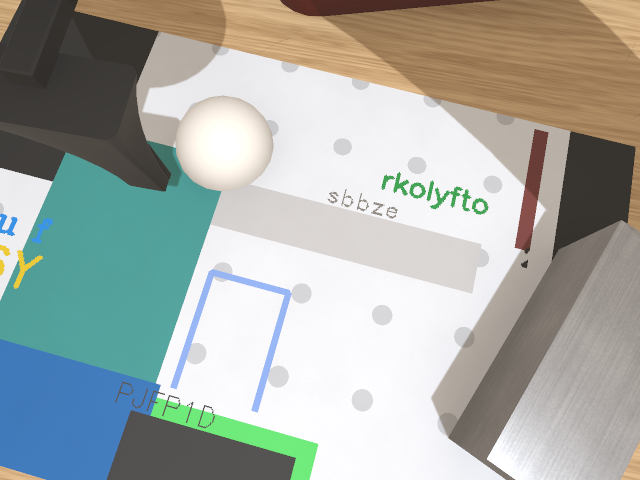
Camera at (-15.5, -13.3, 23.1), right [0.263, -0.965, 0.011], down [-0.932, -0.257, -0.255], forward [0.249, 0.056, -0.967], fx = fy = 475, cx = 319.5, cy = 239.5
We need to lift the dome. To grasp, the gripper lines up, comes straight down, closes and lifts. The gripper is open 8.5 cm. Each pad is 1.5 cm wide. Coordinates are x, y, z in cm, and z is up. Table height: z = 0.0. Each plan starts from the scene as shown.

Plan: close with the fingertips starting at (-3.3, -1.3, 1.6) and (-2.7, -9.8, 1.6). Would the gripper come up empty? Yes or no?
Yes

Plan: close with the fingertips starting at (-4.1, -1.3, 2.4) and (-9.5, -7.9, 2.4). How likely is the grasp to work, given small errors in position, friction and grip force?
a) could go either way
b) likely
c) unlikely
c
